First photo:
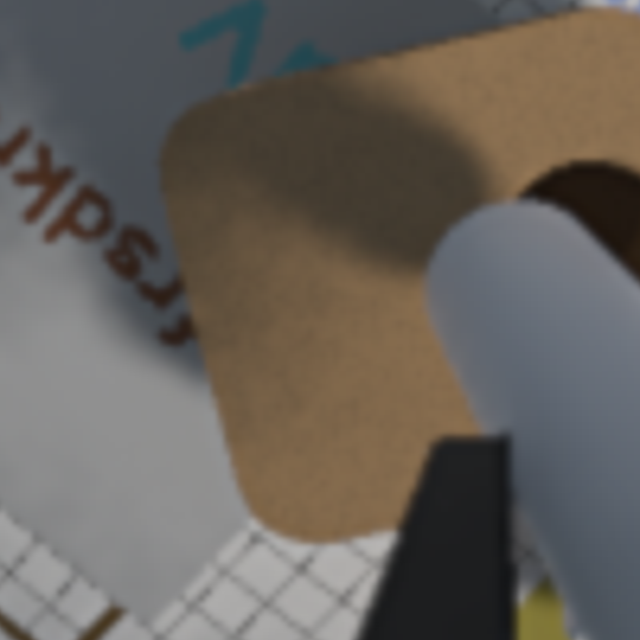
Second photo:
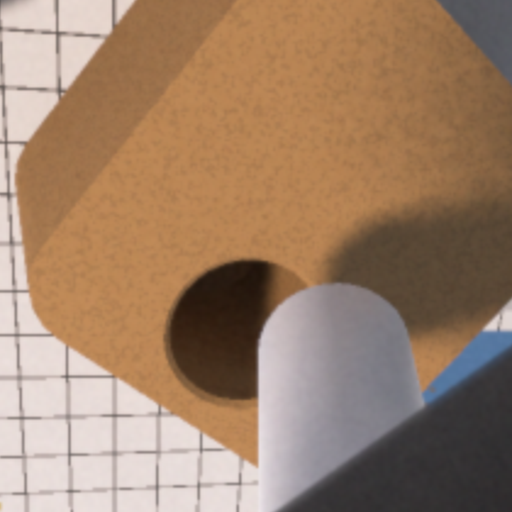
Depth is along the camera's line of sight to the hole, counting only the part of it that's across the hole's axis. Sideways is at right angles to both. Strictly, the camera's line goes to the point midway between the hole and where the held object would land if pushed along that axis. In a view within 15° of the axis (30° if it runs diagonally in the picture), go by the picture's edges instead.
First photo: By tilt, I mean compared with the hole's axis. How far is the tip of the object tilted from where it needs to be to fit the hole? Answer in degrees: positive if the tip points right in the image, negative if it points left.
-9°
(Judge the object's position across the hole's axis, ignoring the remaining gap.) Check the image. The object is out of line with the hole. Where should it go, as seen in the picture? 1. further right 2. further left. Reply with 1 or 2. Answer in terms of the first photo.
1
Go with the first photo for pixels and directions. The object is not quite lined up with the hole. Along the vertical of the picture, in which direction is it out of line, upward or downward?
Downward
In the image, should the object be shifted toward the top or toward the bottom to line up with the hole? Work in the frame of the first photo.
Toward the top
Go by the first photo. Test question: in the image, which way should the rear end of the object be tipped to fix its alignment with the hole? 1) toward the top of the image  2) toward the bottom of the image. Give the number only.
1
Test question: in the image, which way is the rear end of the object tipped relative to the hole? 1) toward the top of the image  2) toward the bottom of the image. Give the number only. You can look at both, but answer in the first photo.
2
